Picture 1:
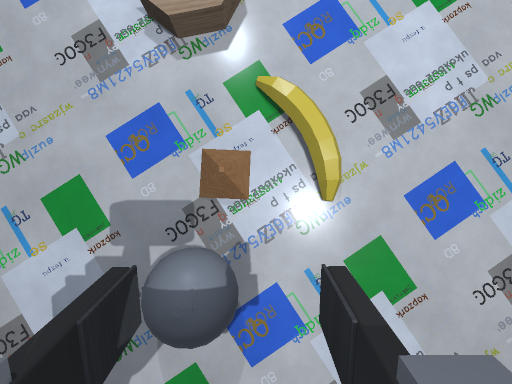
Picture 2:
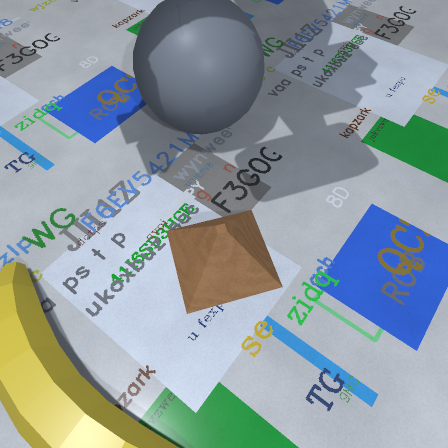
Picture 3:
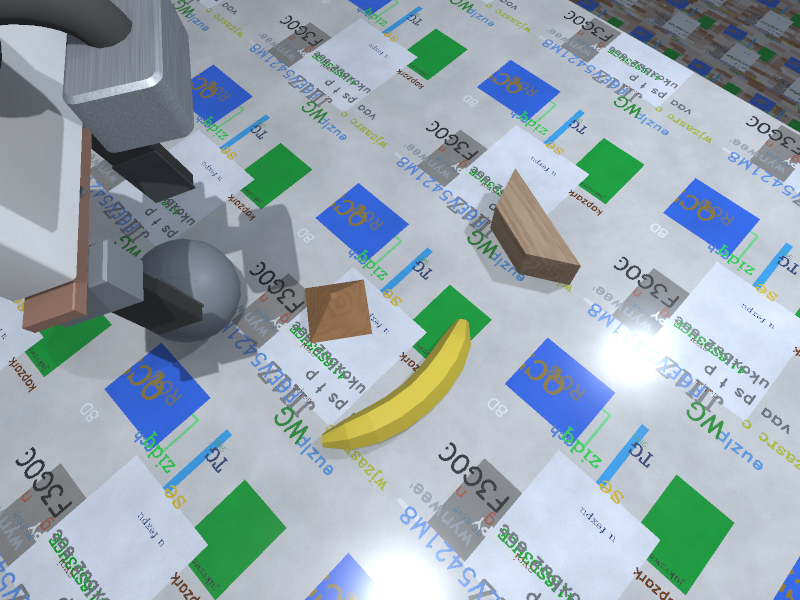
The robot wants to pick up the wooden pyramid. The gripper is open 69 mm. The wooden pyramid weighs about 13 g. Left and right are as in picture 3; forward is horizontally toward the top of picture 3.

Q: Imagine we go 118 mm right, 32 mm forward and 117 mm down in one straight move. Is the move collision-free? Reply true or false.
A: true
